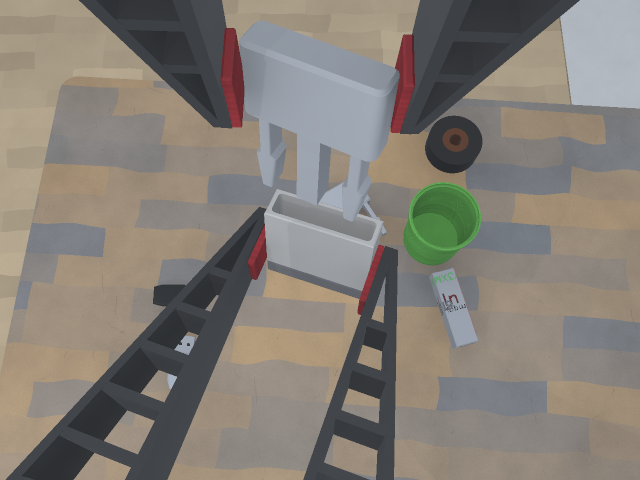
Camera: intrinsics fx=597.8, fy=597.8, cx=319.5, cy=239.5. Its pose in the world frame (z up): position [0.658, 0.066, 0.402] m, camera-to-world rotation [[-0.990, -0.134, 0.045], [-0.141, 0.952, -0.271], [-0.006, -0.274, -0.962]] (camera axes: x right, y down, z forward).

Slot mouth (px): [323, 216]
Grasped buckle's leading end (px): [312, 193]
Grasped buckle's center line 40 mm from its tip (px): [317, 81]
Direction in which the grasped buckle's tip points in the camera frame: [-0.04, 0.55, 0.83]
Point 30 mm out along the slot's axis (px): [328, 149]
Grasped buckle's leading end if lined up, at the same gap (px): [326, 183]
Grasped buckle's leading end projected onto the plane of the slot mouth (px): [310, 226]
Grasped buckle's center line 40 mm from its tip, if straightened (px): [317, 81]
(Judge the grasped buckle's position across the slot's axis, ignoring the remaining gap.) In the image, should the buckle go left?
No
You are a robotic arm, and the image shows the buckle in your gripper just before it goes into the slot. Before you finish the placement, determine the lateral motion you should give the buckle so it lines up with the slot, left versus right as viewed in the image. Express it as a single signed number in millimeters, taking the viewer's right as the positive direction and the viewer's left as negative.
+3.7 mm
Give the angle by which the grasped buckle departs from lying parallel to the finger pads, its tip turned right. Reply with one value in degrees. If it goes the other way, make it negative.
-0.6
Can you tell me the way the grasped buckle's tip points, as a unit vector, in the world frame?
[0.00, 0.31, -0.95]
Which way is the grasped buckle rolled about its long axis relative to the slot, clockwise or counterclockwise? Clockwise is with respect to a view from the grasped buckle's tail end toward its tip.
Clockwise
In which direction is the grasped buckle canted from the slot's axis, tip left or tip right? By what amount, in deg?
0.0°
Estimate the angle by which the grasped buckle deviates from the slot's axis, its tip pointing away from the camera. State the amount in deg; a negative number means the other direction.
0.0
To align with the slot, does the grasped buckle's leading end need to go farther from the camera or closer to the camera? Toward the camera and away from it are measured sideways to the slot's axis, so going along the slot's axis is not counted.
Farther
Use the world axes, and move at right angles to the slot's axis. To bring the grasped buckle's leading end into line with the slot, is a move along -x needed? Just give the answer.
Yes
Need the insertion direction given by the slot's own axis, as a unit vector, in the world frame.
[0.00, 0.31, -0.95]
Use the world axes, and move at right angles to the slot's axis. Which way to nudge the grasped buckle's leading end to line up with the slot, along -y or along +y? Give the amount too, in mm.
-y, 4.0 mm
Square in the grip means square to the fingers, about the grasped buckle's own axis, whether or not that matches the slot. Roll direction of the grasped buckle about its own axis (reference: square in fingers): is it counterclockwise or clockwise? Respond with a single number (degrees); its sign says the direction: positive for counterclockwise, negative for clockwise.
-25.8
